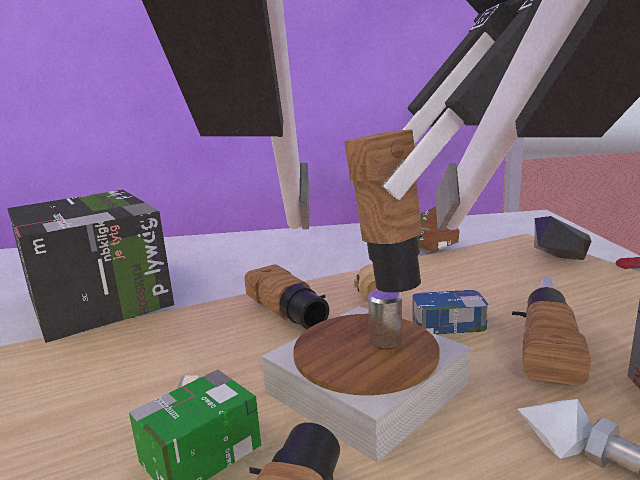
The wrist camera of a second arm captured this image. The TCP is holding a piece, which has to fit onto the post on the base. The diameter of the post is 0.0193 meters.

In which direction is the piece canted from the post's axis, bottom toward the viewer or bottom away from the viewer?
Toward
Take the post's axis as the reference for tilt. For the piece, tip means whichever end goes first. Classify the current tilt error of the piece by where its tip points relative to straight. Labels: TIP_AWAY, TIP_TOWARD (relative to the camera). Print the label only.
TIP_TOWARD
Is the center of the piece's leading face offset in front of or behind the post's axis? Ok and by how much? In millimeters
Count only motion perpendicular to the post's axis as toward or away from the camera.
3.5 mm in front
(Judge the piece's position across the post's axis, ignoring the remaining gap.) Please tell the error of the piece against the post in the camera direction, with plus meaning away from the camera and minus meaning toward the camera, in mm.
-3.5 mm
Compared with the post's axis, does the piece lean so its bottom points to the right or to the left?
Right
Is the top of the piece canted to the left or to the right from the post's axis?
Left
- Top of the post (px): (384, 294)
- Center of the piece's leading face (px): (398, 284)
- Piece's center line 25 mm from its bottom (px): (392, 241)
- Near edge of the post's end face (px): (384, 300)
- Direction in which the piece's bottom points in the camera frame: [0.16, 0.96, 0.24]
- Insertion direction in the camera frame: [0.05, 0.95, 0.31]
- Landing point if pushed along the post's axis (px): (398, 296)
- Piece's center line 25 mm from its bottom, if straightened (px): (398, 242)
